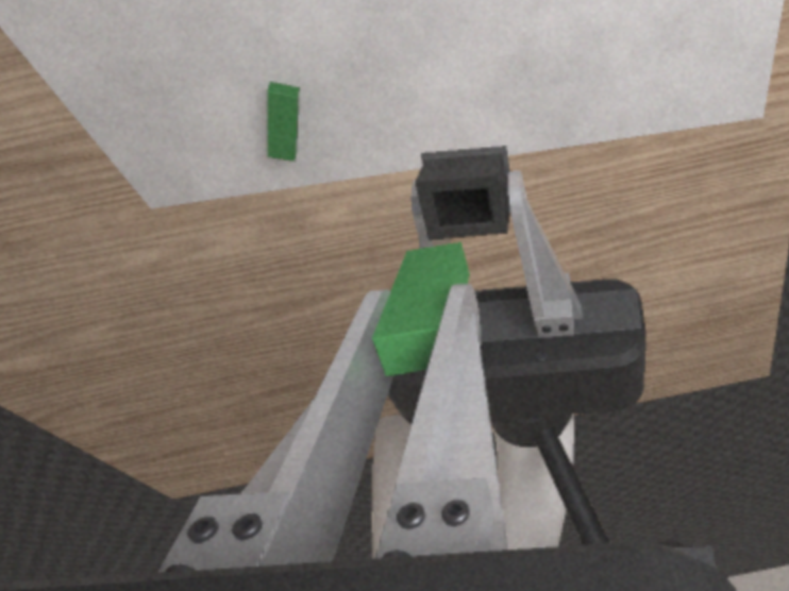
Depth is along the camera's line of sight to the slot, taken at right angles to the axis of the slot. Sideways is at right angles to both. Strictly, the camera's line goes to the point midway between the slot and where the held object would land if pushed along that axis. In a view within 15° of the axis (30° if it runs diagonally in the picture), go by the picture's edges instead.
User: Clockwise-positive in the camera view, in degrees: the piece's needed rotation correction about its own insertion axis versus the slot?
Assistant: 4°
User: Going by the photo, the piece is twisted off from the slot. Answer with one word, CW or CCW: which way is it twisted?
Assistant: CCW
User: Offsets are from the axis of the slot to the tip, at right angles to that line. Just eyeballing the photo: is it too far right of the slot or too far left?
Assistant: It's too far left.
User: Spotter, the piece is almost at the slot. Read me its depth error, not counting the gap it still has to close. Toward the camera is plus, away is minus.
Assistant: -9.6 mm
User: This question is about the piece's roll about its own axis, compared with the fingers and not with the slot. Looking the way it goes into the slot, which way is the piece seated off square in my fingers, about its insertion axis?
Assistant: Counterclockwise
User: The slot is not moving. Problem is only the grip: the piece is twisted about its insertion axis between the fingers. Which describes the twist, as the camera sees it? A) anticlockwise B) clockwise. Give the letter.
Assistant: A
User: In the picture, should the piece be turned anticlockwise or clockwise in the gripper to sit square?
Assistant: clockwise
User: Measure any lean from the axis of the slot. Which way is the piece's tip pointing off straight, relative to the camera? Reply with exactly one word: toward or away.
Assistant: away
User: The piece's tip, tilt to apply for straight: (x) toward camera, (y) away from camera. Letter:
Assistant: x
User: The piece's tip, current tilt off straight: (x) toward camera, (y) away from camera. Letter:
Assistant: y
